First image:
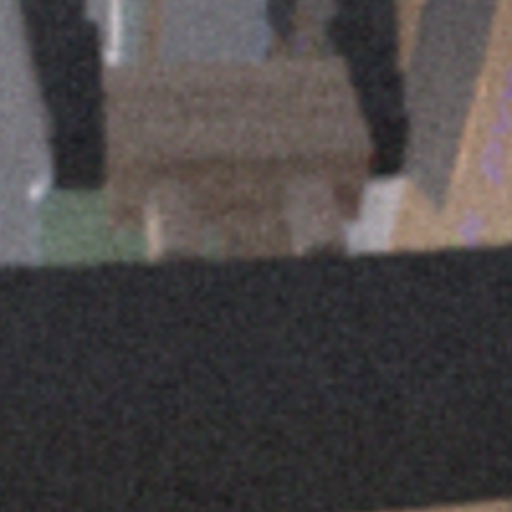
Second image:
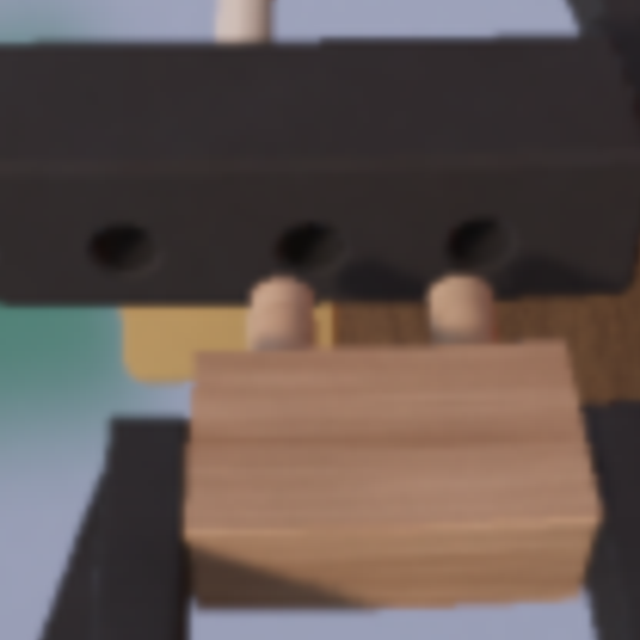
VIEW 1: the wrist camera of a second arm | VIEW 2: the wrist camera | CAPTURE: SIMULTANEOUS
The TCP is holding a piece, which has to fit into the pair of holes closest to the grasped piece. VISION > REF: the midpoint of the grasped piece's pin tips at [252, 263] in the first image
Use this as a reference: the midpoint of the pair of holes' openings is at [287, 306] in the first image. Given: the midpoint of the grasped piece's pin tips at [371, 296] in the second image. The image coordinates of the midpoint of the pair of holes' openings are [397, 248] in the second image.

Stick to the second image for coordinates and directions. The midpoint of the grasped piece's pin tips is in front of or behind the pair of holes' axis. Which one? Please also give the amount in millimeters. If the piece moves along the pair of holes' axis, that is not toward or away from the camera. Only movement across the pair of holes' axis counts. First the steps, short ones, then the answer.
Leading end at [371, 296], pair of holes at [397, 248]
Gap along the axis ≈ 8.7 mm
Pushed straight in, it lands at [367, 243]
Its miss has a component of 7.9 px toward the viewer
Scale that way ≈ 6.36 px/mm
Offset = 7.9 / 6.36 = 1.2 mm
So: In front, 1.2 mm
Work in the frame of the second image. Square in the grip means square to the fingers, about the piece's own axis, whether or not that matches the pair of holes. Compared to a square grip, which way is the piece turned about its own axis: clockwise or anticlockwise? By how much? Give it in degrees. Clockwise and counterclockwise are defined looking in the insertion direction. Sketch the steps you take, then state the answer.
Across its leading end, its midline runs from [252, 298] to [489, 293]
Square in the fingers, that would run from [252, 298] to [489, 293]
So it's rolled about 0°
So: 0°
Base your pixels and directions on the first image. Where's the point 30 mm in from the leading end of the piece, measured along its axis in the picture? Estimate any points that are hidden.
[226, 123]
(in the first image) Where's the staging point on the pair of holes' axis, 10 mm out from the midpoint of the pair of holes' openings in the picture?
[277, 251]
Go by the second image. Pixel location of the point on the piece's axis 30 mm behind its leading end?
[387, 515]
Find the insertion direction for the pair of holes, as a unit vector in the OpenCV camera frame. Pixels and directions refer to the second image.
[-0.02, -0.51, 0.86]
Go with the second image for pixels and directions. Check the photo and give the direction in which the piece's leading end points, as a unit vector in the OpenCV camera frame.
[-0.02, -0.51, 0.86]
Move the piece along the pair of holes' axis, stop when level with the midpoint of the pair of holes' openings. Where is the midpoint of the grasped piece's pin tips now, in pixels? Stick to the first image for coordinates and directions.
[260, 312]
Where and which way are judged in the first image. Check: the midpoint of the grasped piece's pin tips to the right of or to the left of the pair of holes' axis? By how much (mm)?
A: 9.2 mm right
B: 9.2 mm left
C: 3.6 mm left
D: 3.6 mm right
C
